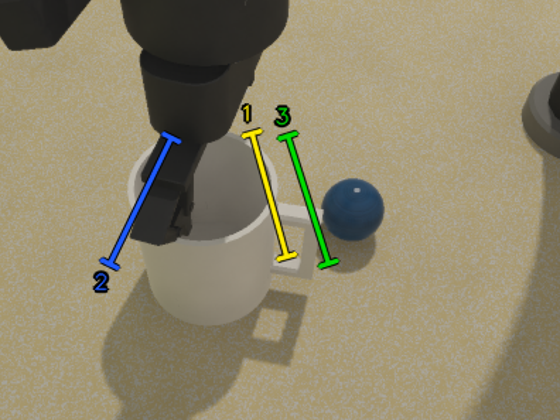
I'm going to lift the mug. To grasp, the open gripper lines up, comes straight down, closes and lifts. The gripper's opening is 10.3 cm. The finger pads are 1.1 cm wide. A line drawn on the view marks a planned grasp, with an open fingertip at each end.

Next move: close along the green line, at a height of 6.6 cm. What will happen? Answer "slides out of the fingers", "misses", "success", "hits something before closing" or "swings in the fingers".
success
